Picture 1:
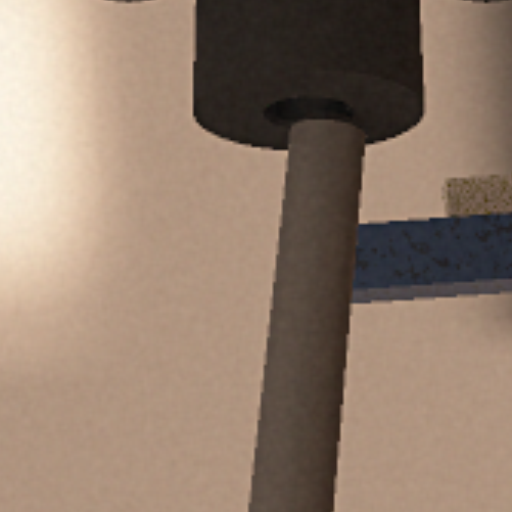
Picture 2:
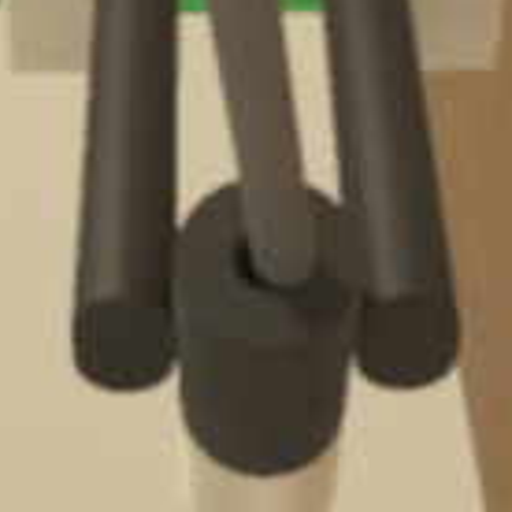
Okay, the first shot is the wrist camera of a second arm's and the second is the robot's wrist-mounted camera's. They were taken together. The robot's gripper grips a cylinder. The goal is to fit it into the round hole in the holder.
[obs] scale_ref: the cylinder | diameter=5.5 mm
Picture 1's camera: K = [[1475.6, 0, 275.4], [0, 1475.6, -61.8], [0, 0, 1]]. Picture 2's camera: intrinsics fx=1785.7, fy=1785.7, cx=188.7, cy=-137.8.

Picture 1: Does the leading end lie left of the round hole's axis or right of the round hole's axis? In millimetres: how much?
Right, 1.5 mm

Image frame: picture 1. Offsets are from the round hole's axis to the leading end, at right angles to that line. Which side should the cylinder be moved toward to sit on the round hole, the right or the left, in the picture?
left

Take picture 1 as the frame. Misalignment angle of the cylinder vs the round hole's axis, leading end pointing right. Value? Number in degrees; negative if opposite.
6.3

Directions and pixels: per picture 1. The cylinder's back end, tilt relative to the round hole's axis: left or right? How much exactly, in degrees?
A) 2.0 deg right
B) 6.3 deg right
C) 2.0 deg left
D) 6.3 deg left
D

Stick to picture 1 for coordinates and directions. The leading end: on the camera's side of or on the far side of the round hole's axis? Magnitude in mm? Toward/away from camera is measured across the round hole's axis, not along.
Far side, 0.6 mm

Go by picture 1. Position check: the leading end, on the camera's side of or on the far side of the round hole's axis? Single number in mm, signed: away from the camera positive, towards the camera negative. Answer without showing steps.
0.6

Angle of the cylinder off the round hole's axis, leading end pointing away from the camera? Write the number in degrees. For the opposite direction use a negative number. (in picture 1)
0.4

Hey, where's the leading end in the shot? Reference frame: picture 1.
(329, 120)

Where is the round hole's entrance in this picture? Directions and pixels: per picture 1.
(308, 113)

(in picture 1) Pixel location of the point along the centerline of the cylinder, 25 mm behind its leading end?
(293, 480)

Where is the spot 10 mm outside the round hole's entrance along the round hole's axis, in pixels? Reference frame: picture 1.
(310, 248)

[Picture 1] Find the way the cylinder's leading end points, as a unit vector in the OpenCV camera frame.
[0.11, -0.88, 0.46]

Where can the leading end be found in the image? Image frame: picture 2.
(286, 261)

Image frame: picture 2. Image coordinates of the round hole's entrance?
(268, 257)

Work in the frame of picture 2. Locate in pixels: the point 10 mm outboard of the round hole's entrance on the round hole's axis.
(271, 199)

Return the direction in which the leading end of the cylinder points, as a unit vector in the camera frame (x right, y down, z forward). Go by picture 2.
[0.12, 0.65, 0.75]

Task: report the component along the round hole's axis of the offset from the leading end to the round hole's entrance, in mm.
0.3 mm

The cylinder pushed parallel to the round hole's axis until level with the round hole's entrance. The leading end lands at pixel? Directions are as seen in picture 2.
(286, 263)

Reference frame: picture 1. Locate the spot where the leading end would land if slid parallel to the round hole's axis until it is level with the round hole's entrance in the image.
(329, 116)

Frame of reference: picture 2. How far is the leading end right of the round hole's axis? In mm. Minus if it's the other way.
1.6

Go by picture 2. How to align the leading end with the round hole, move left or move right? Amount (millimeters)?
Left, 1.6 mm
